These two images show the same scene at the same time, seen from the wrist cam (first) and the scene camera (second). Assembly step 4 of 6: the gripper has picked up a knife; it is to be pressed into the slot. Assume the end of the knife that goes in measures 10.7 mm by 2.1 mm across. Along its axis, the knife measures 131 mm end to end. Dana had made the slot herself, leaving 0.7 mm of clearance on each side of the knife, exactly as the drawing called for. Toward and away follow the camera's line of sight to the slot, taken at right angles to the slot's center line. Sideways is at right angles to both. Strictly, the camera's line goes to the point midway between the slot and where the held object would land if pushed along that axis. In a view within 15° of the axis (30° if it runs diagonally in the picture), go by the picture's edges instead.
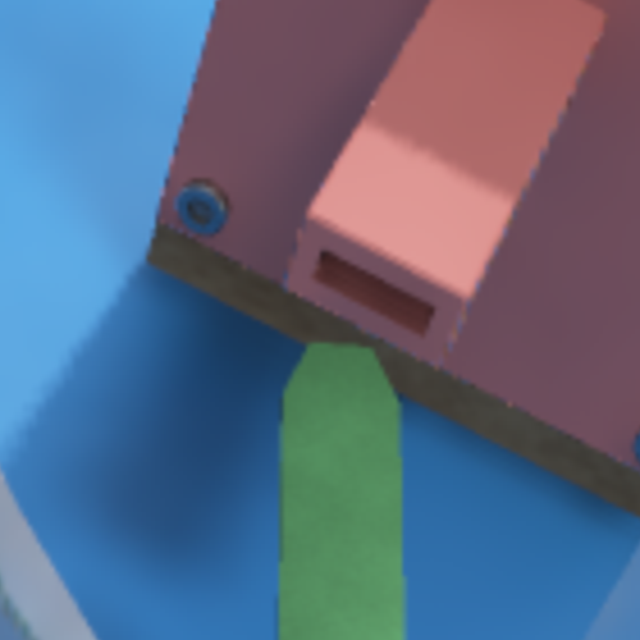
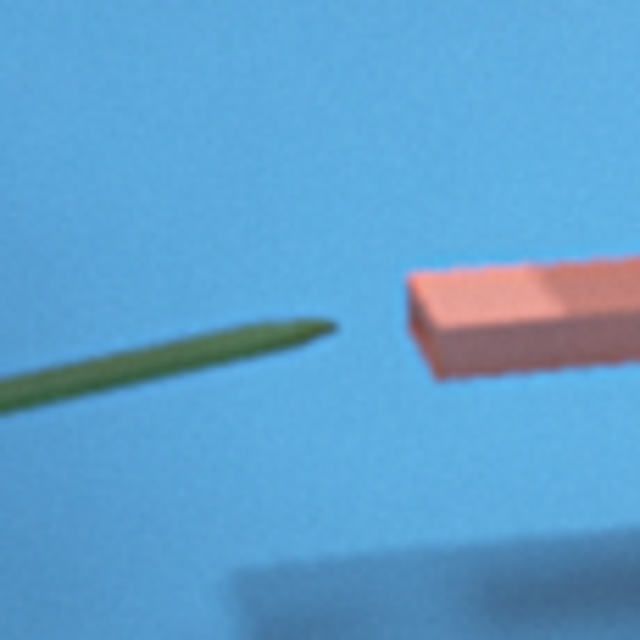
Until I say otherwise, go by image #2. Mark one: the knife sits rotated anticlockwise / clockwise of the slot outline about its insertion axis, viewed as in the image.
anticlockwise
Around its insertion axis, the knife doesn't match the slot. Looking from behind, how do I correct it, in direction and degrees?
Clockwise by 12°
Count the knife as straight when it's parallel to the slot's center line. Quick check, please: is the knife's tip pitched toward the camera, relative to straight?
No
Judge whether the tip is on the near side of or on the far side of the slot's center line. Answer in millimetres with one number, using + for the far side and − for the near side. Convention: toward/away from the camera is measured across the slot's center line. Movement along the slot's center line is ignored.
-0.6
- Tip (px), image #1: [340, 349]
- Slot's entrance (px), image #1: [373, 293]
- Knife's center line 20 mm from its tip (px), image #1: [340, 501]
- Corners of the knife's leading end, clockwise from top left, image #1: [310, 342], [371, 347], [369, 357], [309, 351]
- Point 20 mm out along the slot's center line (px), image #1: [309, 413]
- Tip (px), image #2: [329, 323]
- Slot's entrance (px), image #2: [420, 328]
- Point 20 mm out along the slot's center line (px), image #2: [269, 341]
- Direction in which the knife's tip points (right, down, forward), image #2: [0.78, -0.19, 0.60]
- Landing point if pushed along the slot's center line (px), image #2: [420, 316]
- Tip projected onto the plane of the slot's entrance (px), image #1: [378, 277]
